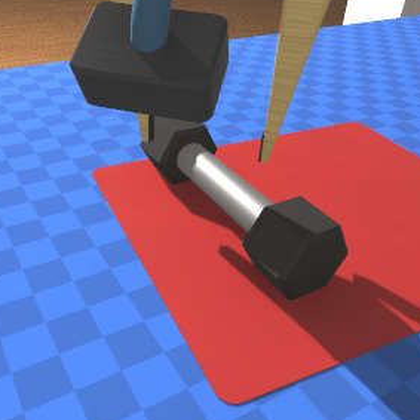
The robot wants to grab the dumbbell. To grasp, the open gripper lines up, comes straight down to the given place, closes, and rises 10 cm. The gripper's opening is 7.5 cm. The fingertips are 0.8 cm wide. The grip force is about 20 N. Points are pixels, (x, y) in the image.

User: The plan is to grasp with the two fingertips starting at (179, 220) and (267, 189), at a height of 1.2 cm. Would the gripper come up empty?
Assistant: No.
